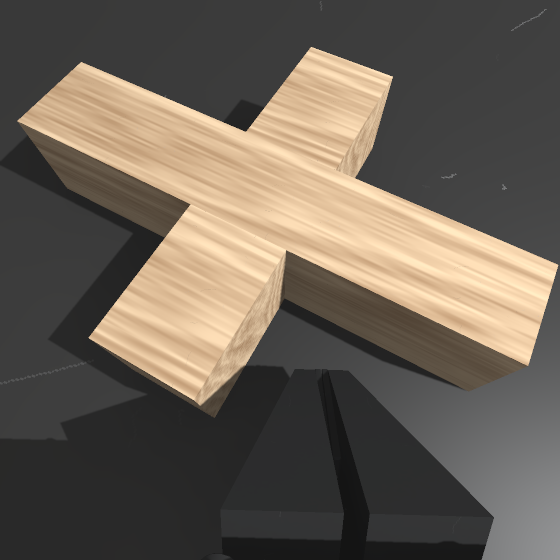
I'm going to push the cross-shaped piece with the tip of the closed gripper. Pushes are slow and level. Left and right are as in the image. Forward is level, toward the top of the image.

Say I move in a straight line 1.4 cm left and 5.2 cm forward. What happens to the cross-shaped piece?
It slides along with almost no turn.

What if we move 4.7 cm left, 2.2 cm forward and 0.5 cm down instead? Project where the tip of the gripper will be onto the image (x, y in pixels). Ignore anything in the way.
(154, 324)

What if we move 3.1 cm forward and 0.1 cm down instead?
(314, 290)
